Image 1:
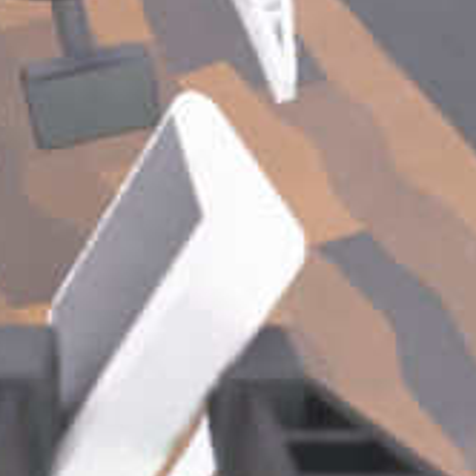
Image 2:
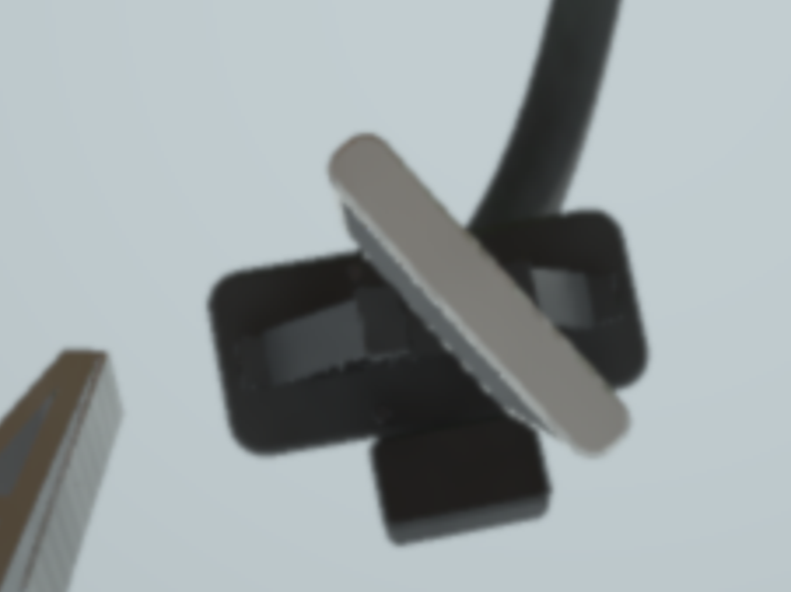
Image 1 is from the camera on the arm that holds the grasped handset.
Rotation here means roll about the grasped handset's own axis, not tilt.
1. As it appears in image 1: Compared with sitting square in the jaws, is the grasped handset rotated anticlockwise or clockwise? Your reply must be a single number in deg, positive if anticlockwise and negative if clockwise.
-31
